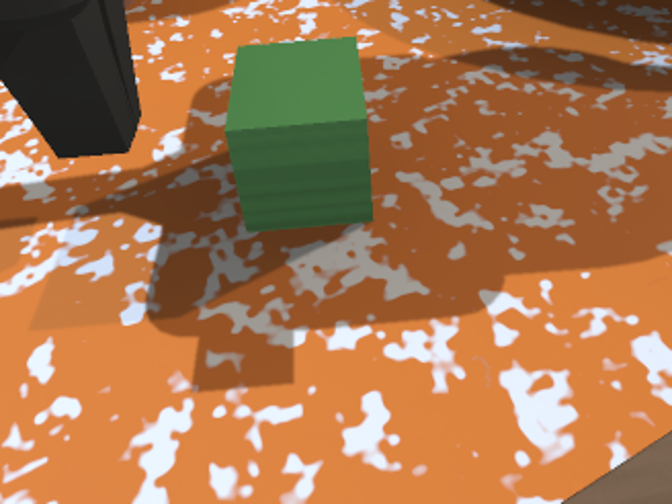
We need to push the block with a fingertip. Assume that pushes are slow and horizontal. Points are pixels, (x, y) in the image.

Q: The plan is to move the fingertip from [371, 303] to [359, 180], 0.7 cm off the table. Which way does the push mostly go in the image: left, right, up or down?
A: up

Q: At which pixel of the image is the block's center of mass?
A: [303, 131]

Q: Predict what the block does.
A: It slides, and turns counterclockwise by about 15° (seen from above).
